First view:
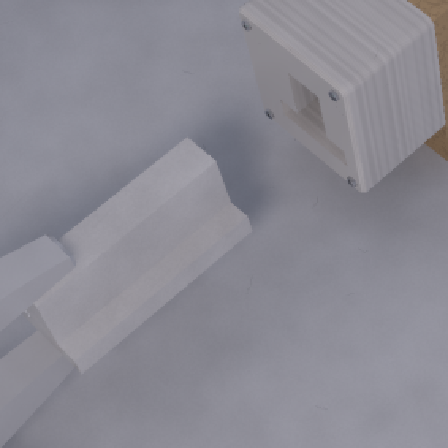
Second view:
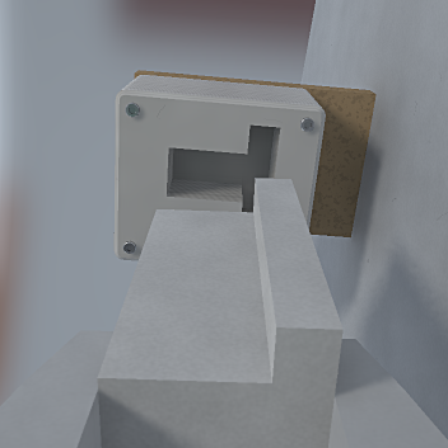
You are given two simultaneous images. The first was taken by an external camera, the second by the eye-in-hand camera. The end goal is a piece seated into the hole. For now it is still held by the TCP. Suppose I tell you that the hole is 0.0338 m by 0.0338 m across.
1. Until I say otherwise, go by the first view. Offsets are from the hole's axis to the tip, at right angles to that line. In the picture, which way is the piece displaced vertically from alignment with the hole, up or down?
Up
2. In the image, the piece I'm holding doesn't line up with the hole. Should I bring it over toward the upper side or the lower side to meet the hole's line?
lower
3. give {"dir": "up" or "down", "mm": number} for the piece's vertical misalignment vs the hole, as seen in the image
{"dir": "up", "mm": 4.1}
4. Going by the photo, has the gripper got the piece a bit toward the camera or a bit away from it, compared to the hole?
A bit away from the camera, 4.0 mm.
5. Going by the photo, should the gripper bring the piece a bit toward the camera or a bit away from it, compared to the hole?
A bit toward the camera, 4.0 mm.
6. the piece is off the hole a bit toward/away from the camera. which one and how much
away, 4.0 mm
